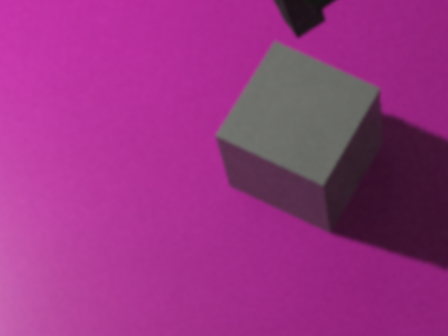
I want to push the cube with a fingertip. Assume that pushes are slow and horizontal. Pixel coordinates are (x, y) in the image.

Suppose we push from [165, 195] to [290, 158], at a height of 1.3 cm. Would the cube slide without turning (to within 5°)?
Yes
